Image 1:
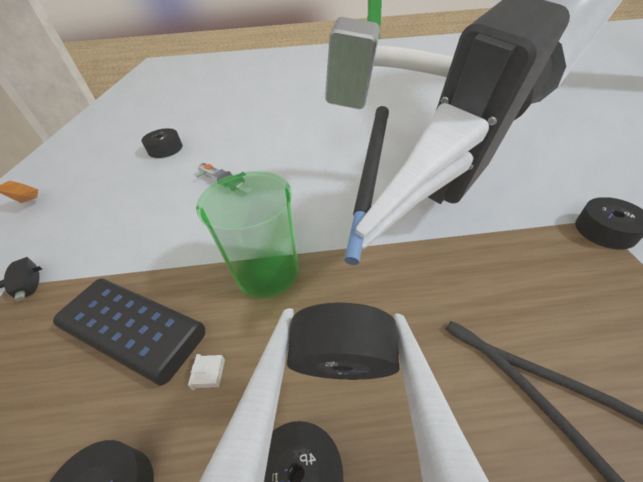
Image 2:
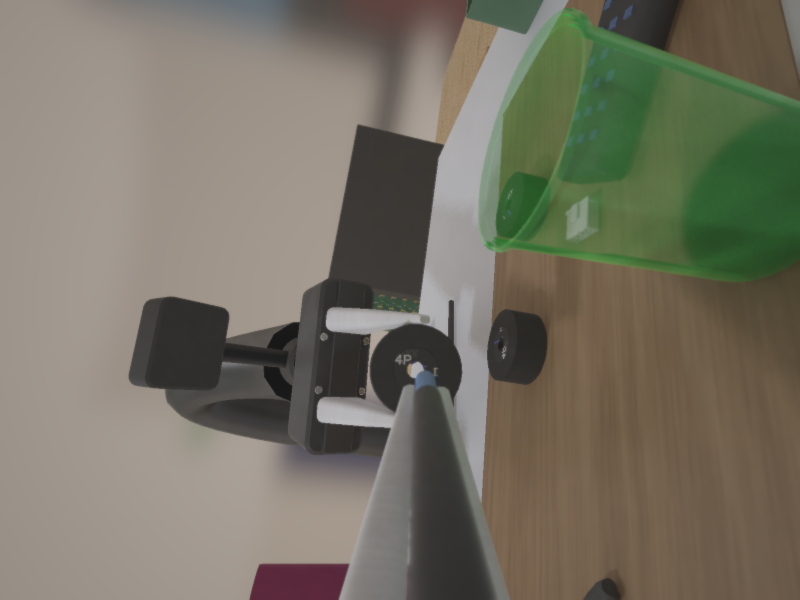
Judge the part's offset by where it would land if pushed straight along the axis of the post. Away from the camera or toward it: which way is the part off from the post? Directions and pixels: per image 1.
toward

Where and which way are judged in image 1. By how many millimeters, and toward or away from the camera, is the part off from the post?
3.3 mm toward the camera.

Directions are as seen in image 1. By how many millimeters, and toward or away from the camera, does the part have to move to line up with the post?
3.3 mm away from the camera.

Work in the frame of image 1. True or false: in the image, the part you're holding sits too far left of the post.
False

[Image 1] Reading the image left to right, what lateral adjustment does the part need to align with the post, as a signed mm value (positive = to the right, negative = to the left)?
-1.8 mm

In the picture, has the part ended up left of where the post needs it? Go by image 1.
No

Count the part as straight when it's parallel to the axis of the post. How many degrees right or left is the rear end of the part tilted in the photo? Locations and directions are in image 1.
10° right.

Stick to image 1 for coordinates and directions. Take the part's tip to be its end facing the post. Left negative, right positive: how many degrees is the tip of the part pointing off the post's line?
-10°

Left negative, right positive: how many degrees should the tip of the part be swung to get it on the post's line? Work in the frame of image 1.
10°
